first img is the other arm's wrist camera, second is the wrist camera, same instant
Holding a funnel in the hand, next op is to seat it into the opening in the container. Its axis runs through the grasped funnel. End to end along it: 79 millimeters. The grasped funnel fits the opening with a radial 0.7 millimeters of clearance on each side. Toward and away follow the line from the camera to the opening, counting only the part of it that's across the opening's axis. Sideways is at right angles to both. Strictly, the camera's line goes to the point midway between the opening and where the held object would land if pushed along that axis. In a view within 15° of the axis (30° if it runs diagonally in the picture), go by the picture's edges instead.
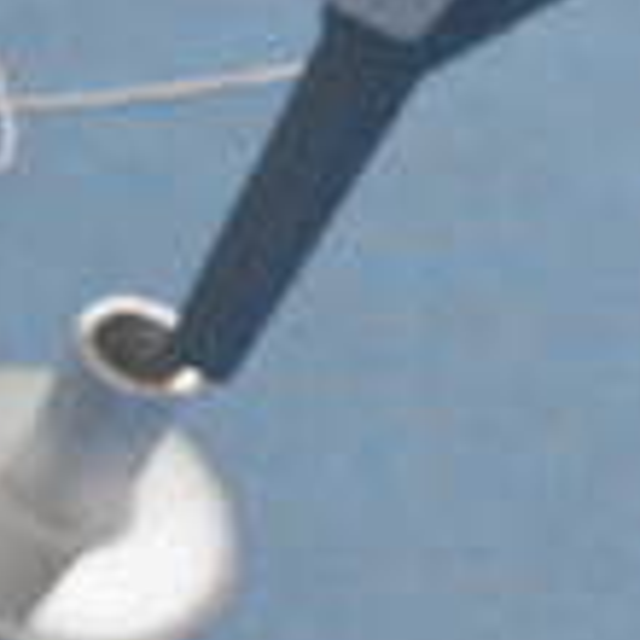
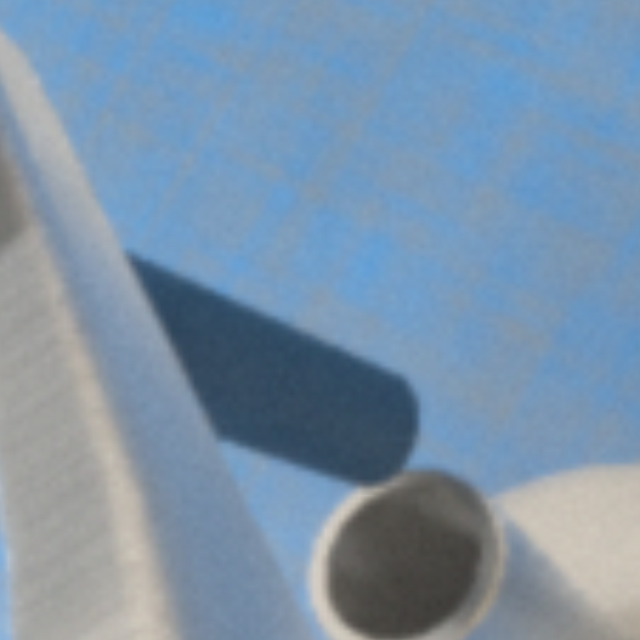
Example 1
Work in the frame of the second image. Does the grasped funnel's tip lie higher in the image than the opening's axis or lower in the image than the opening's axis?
higher
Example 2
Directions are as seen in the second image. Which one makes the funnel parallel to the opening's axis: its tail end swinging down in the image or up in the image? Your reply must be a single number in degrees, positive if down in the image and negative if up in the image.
-18
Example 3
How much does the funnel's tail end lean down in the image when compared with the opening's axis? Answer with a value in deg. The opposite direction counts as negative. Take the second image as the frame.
18
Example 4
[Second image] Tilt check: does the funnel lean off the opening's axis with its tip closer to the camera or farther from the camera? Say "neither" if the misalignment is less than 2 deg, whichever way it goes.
closer
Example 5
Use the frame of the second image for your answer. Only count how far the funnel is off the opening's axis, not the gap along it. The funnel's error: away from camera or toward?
Away from the camera.
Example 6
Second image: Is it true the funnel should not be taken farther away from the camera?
Yes
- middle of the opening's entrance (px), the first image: [141, 345]
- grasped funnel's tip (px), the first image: [197, 362]
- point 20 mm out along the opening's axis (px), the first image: [208, 217]
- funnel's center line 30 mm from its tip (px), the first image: [335, 118]
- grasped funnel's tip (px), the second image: [375, 429]
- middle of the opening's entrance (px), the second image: [400, 561]
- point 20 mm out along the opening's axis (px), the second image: [253, 422]
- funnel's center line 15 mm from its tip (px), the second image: [220, 367]
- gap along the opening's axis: 5.2 mm
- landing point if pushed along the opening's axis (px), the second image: [410, 464]
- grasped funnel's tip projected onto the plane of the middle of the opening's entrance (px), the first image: [179, 392]
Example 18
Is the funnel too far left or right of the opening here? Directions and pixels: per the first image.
right
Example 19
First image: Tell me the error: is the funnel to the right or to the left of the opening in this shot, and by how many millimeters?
To the right, 6.6 millimeters
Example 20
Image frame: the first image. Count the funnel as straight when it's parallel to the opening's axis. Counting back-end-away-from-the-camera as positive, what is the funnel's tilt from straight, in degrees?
19 degrees
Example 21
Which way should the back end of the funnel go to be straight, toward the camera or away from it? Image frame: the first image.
Toward the camera, by 19°.
